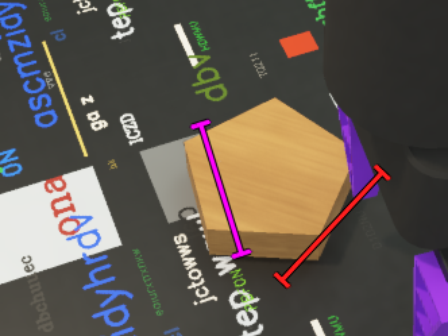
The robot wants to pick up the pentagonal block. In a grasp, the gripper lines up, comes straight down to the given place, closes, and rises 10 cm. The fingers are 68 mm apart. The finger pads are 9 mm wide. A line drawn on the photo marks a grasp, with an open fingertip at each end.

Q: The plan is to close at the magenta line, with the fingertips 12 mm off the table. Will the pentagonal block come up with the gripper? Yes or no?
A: Yes
